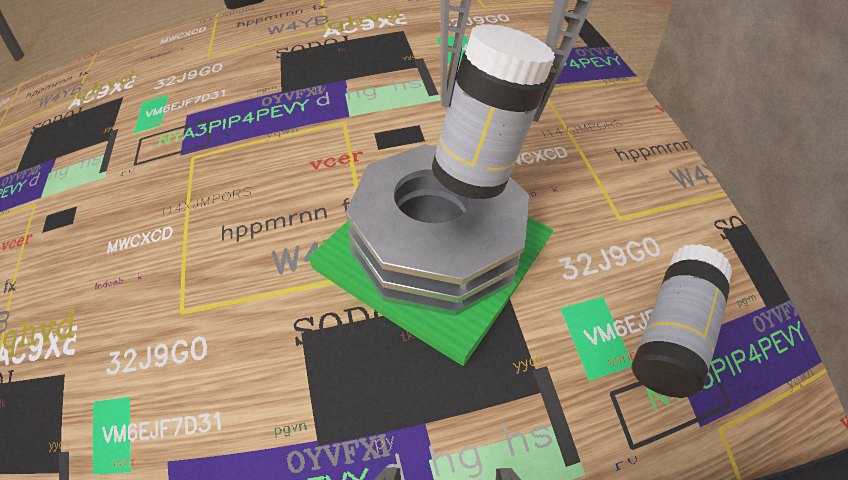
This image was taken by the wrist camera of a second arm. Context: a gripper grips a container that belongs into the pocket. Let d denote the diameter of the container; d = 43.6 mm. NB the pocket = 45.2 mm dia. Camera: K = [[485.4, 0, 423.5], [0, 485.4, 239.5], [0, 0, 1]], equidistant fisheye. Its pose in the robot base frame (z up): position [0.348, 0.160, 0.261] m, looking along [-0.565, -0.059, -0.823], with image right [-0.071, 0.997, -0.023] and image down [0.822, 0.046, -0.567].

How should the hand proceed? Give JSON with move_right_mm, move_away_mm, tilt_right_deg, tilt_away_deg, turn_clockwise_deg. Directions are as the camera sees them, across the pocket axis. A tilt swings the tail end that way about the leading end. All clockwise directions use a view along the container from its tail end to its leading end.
{"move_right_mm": -19.5, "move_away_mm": -2.7, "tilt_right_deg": -9, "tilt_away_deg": -5, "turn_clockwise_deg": 0}
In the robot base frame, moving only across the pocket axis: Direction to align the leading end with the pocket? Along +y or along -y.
-y
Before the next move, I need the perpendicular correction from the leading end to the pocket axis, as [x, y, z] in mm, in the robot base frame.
[1.6, -19.5, 1.4]
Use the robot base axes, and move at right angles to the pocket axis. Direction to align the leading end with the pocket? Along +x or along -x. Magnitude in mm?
+x, 1.6 mm
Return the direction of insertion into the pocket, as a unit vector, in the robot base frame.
[0.11, -0.06, -0.99]
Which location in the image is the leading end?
(468, 175)
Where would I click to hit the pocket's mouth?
(432, 194)
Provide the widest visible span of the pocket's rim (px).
77 px
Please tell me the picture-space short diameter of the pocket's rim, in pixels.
53 px
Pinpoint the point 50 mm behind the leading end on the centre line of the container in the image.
(494, 100)
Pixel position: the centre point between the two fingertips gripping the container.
(490, 112)
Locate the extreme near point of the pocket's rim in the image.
(427, 222)
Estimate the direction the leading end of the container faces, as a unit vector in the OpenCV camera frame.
[-0.21, 0.69, 0.70]
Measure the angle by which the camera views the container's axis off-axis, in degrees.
54.6 deg
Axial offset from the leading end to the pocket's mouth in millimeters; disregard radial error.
15.7 mm
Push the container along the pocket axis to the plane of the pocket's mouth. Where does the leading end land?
(465, 195)
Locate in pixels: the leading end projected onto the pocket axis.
(434, 174)
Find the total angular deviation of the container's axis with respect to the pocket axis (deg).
10.0 deg
